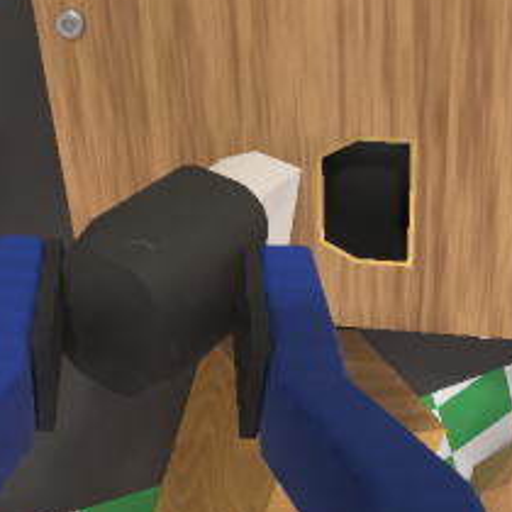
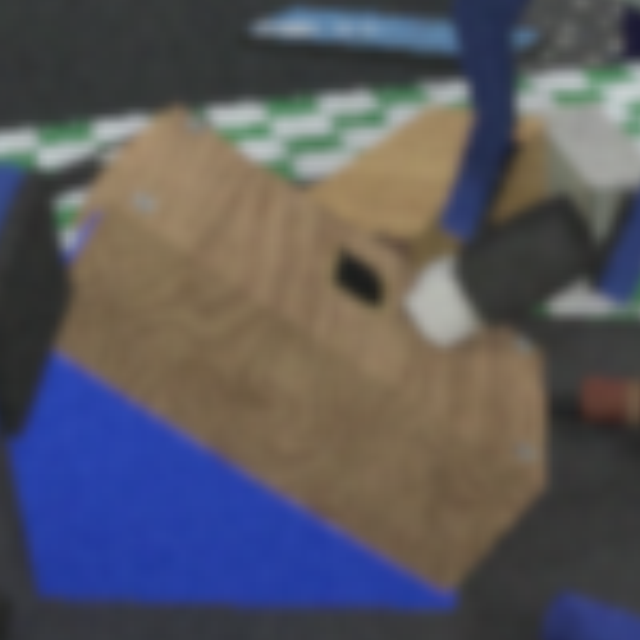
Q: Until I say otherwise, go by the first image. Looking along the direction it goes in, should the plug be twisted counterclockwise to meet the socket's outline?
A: Yes.
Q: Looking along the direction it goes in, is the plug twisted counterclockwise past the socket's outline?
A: No.
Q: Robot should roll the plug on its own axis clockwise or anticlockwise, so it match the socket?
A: anticlockwise
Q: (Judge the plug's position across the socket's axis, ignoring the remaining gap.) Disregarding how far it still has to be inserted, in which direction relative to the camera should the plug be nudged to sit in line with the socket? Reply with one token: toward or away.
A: toward
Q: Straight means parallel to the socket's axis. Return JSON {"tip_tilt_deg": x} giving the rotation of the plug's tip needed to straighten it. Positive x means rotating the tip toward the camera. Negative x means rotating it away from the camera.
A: {"tip_tilt_deg": 2}
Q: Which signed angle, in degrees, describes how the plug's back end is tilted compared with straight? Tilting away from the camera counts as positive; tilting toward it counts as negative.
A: -2°
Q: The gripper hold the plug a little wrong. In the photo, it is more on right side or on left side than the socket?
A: Left side
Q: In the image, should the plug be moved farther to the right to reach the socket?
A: Yes
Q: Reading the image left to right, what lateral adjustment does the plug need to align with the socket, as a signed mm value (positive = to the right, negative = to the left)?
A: +15 mm
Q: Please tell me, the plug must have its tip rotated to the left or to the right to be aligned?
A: To the left.
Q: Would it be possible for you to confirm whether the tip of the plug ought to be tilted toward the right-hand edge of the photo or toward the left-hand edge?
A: It ought to be tilted toward the left-hand edge.
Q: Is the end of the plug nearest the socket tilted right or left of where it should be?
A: right
